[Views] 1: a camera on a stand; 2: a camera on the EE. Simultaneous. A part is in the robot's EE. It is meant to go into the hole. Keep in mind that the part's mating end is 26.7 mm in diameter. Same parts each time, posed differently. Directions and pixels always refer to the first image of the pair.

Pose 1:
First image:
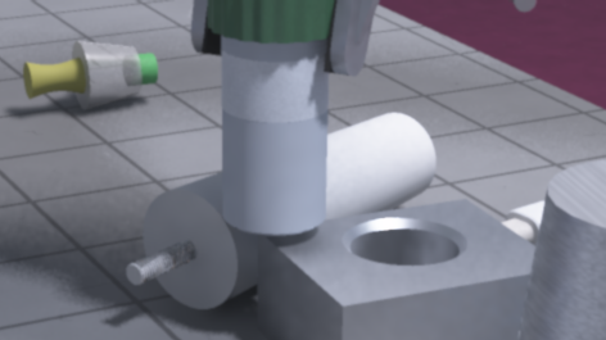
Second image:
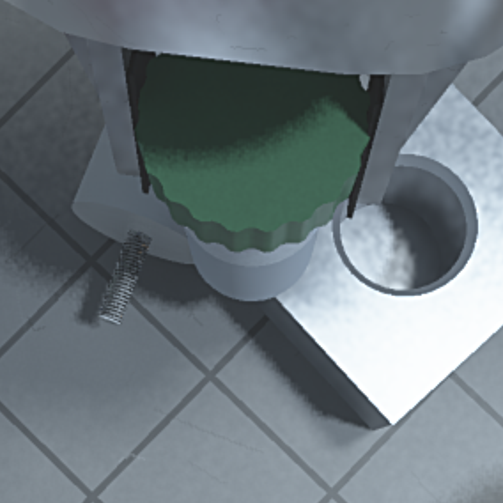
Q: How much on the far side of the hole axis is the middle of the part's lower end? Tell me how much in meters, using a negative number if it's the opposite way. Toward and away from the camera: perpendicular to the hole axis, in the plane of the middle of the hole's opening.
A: 0.0053
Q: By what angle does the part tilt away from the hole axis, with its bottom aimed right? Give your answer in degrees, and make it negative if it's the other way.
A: 0.0
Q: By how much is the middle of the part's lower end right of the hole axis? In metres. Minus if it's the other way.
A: -0.0337
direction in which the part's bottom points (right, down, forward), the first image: [-0.02, 0.90, 0.43]

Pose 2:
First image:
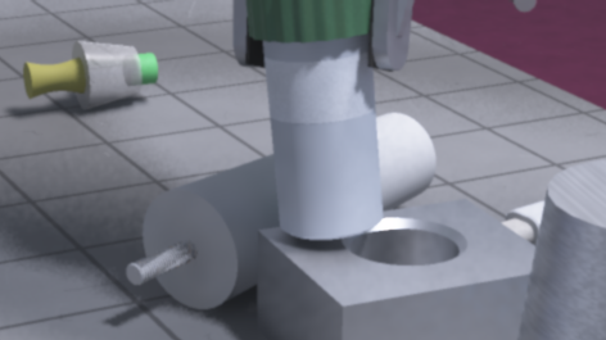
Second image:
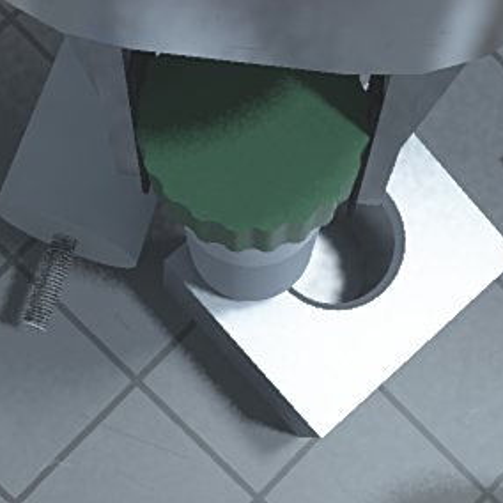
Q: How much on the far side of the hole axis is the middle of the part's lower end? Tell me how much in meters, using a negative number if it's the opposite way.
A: 0.0035
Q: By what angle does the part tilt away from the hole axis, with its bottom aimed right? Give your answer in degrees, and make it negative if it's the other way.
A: 5.8
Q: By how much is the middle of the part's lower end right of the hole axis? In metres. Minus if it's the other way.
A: -0.0189
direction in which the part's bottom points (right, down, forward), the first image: [0.08, 0.93, 0.36]

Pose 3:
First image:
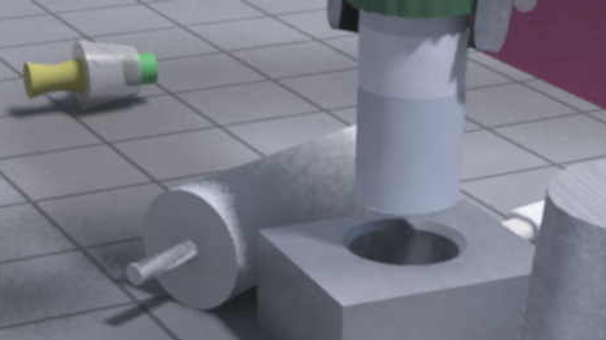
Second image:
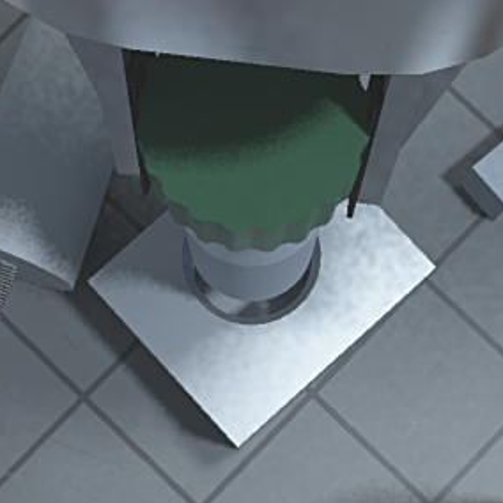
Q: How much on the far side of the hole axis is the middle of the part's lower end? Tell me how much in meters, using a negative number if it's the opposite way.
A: 0.0000
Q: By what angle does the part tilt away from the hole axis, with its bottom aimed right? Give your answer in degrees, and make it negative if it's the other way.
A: 0.0
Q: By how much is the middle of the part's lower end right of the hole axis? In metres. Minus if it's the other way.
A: 0.0000
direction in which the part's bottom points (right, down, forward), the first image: [-0.02, 0.90, 0.43]

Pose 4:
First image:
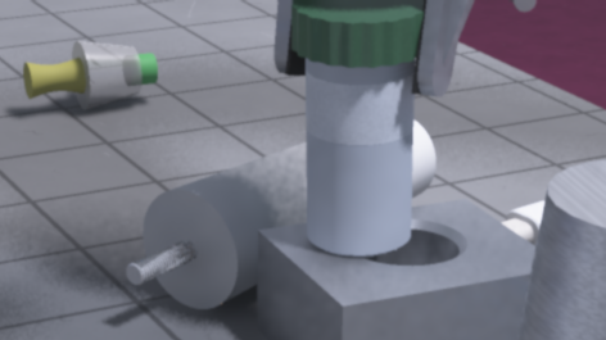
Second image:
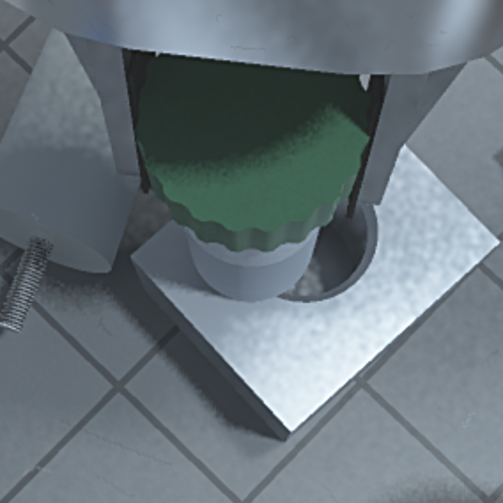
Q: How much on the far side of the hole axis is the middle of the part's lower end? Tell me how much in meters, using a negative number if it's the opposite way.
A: 0.0003
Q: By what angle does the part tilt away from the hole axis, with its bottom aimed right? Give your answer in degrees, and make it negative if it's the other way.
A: 1.1
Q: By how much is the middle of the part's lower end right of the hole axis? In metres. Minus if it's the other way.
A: -0.0118
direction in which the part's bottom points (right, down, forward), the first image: [0.00, 0.88, 0.47]

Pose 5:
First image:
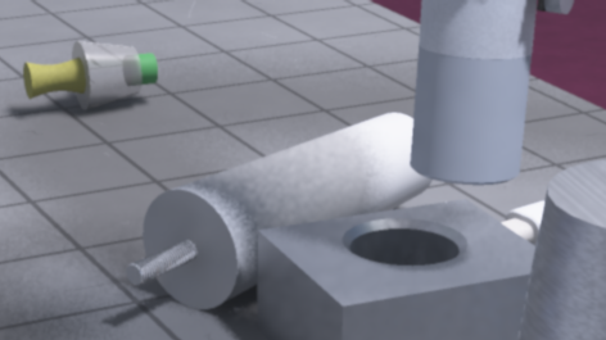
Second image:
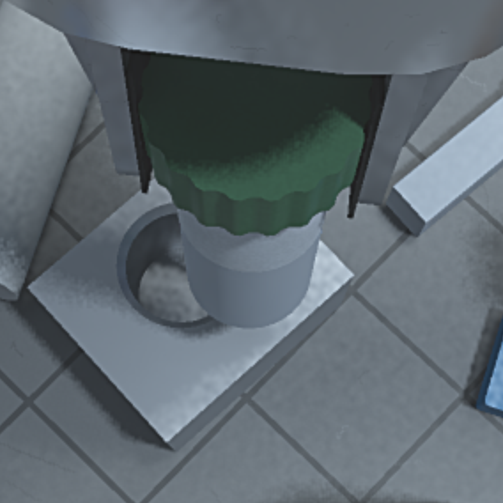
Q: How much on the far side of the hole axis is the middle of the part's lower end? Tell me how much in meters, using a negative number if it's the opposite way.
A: -0.0130
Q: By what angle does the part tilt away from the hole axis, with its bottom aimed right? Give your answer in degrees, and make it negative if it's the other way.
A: -1.8
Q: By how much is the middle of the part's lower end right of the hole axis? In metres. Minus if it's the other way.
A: 0.0139
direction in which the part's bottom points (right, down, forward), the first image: [-0.06, 0.94, 0.34]

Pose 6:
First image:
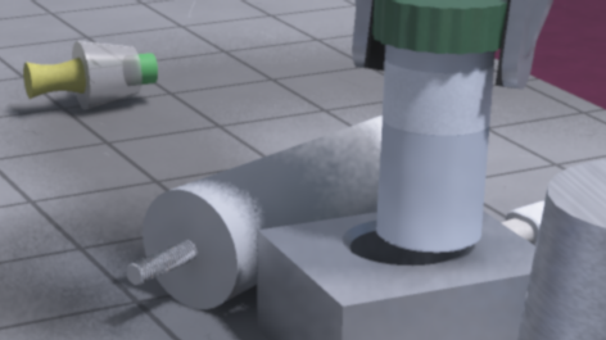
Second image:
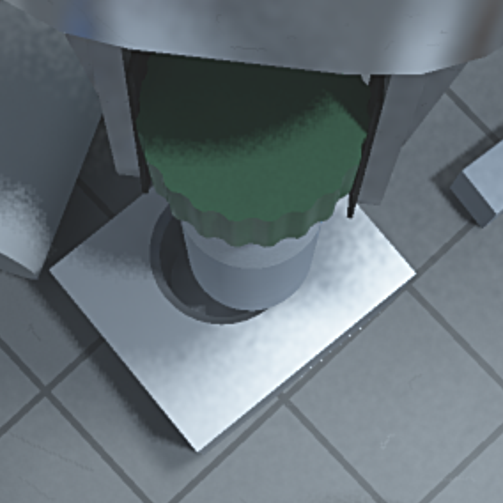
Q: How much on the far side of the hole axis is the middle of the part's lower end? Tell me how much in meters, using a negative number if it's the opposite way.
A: -0.0018
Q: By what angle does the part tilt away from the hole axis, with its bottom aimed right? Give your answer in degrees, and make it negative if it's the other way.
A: -0.8
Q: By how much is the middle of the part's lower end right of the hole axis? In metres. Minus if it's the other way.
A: 0.0060
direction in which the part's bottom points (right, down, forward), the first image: [-0.04, 0.92, 0.39]
